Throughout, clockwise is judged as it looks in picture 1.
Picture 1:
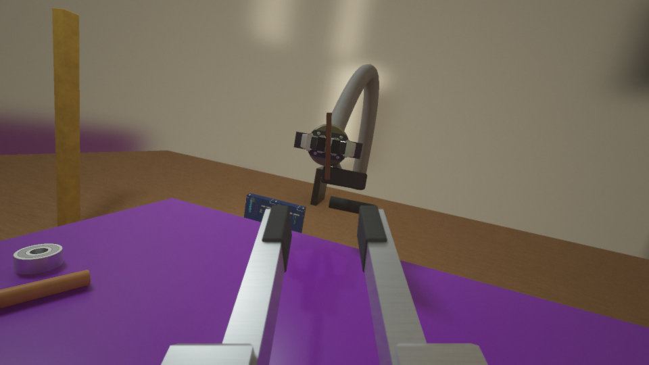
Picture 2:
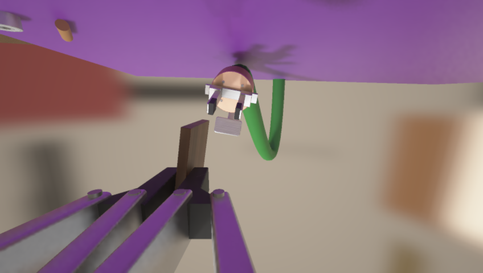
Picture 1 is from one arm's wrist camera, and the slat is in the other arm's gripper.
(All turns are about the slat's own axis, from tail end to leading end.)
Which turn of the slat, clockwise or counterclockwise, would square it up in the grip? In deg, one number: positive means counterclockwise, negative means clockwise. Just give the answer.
-9

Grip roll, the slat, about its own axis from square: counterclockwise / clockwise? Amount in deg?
9° counterclockwise

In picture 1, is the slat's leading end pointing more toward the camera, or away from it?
toward
